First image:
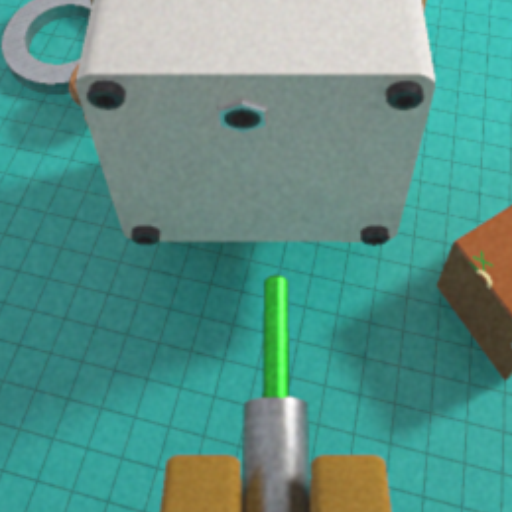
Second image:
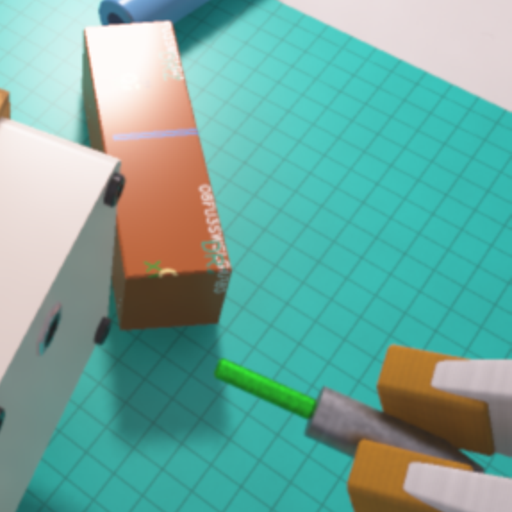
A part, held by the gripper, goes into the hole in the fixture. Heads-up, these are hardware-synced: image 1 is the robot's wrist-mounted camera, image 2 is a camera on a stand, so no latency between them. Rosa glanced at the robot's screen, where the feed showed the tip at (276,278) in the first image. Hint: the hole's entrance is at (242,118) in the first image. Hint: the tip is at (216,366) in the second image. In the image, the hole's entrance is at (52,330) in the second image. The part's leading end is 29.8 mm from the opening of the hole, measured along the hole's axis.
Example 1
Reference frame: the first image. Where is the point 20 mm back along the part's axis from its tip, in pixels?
(275,420)
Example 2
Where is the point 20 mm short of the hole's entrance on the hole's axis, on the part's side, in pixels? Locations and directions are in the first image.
(238,220)
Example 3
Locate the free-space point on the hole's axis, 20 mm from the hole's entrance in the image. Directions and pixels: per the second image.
(152,373)
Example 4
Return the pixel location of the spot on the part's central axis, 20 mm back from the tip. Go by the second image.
(325,415)
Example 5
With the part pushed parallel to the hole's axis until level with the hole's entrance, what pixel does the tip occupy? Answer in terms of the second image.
(66,303)
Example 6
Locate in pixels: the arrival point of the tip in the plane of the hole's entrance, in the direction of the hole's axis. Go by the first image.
(276,118)
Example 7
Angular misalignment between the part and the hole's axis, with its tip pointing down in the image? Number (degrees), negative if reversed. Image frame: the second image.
-1
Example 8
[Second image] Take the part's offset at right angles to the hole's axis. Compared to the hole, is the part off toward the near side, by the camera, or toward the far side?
Toward the far side, 3 mm.
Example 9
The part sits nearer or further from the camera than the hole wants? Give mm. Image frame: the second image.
Further, 3 mm.
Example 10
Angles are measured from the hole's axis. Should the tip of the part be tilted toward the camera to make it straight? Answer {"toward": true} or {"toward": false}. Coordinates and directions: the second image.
{"toward": false}
